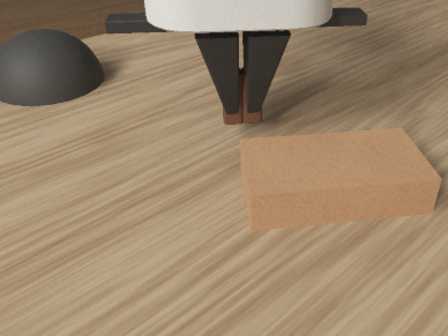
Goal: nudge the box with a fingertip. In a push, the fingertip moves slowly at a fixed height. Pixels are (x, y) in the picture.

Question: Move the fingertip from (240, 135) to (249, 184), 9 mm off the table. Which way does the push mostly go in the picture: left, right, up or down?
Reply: down

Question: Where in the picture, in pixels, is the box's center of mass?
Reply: (333, 175)

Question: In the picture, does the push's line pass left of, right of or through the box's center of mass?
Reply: Left of it

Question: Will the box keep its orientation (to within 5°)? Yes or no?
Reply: No
